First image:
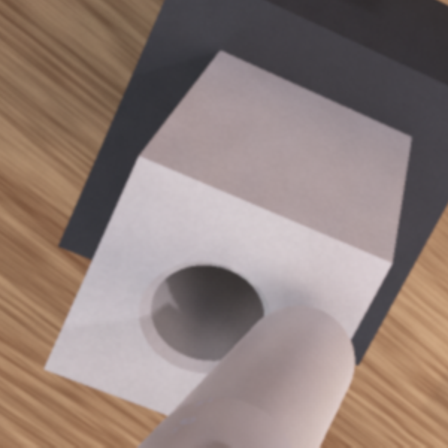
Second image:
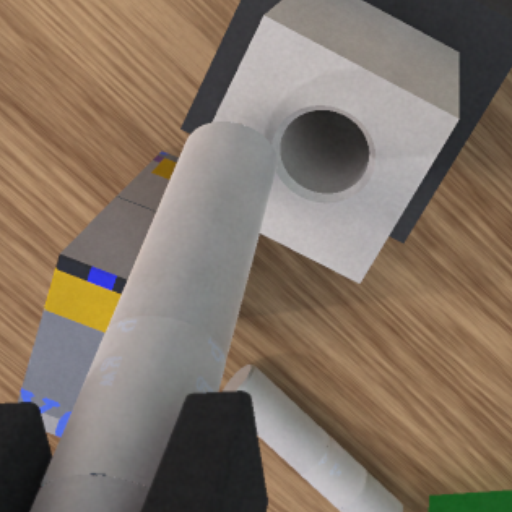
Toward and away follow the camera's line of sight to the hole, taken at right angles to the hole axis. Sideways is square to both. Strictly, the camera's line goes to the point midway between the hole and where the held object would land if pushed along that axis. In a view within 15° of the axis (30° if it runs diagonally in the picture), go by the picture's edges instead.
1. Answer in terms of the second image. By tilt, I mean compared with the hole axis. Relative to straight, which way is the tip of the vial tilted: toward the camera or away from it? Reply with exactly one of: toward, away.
toward
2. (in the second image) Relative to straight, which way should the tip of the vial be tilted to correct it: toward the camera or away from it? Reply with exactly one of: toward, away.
away
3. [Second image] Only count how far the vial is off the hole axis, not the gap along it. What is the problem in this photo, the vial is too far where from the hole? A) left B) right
A
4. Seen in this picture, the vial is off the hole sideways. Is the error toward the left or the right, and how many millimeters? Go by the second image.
Toward the left, 14.6 mm
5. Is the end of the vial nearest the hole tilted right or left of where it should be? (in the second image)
left
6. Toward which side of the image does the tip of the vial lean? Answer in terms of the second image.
Left
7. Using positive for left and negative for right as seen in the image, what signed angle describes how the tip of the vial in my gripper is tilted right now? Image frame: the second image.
10.9°
